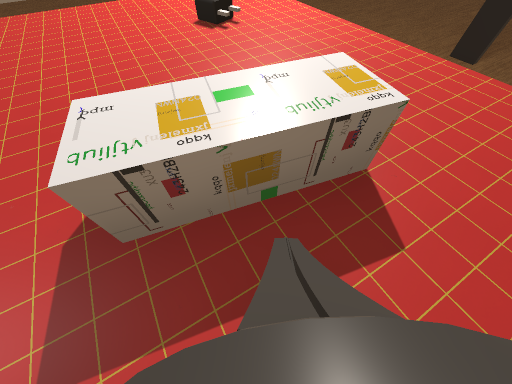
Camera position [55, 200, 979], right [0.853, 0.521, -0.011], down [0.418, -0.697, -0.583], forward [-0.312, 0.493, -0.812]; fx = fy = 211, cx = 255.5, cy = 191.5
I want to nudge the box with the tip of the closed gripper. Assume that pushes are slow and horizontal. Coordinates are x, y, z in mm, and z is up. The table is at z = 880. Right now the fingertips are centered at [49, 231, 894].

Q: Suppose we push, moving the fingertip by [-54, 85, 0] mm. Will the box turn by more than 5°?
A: Yes.

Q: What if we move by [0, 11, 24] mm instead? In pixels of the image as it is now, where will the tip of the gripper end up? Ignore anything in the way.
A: [306, 201]

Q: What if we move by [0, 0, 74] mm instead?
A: [343, 52]

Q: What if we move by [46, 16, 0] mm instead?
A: [412, 278]

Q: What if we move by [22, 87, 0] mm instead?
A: [387, 146]

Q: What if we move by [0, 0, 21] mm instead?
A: [291, 231]

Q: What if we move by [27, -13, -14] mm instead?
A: [326, 327]
